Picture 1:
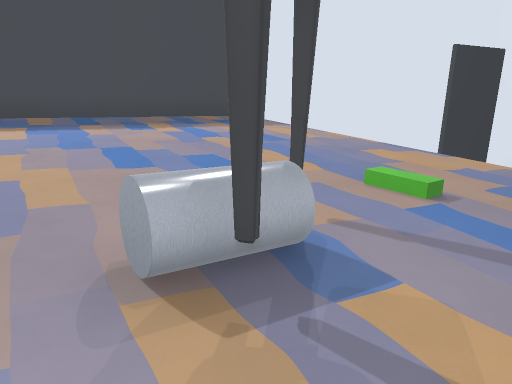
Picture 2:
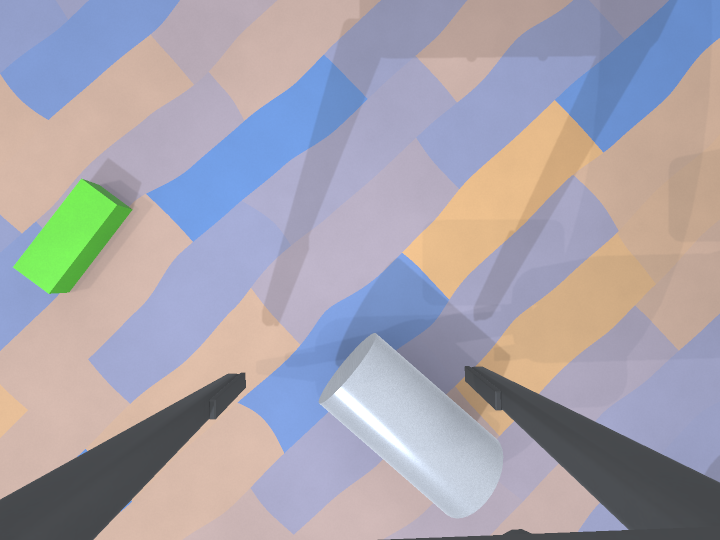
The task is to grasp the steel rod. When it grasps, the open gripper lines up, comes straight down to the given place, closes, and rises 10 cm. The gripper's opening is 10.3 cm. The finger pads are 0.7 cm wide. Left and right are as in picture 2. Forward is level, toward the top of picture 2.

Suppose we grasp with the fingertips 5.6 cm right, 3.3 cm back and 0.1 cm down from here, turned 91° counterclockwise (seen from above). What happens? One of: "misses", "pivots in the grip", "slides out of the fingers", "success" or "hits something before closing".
slides out of the fingers
